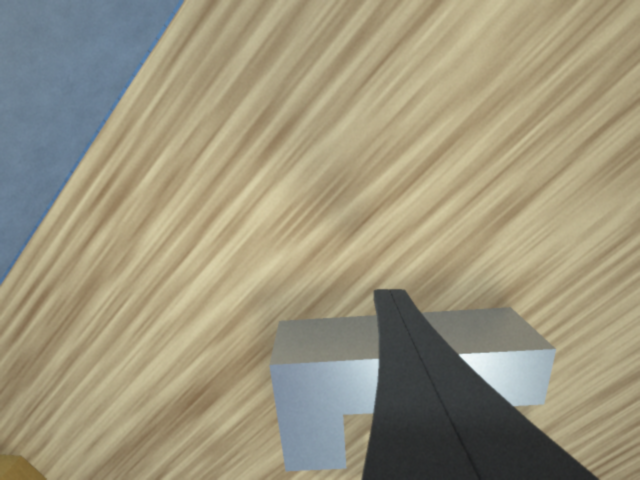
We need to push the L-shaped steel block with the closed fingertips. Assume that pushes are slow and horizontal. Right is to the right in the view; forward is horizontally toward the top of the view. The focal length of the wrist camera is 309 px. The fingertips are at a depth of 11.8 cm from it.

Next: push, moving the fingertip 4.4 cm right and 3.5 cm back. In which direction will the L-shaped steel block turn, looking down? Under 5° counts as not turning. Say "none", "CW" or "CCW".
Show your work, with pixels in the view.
The push goes from [388, 292] to [486, 366].
In the view, it goes mostly right.
The center of mass is at [380, 372]. Projected to the push's height, it's at [384, 391].
The push's line passes above the center of mass.
Pushing right, above the center of mass, turns it clockwise.
Answer: CW
